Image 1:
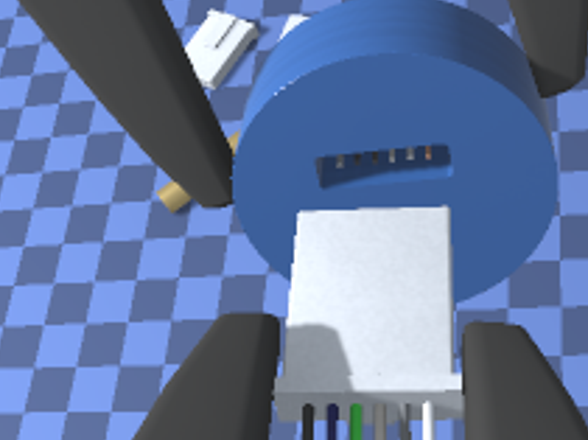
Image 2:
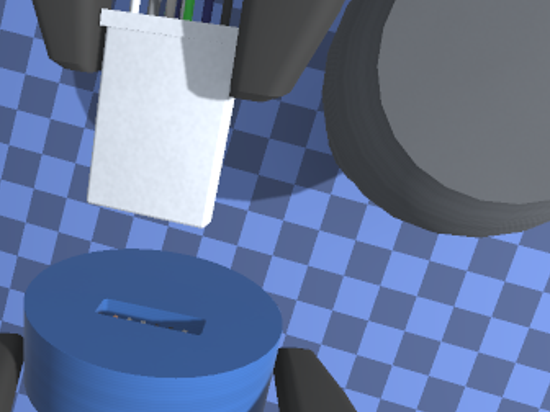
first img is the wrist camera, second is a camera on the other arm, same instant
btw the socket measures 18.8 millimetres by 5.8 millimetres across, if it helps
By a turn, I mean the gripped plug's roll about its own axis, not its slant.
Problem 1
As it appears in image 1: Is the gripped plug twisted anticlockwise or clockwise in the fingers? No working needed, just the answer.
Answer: anticlockwise
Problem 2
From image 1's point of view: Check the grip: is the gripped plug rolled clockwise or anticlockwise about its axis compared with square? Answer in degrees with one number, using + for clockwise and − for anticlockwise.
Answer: -6
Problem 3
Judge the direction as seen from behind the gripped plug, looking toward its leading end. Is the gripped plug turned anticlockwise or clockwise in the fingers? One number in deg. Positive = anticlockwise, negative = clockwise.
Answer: +6
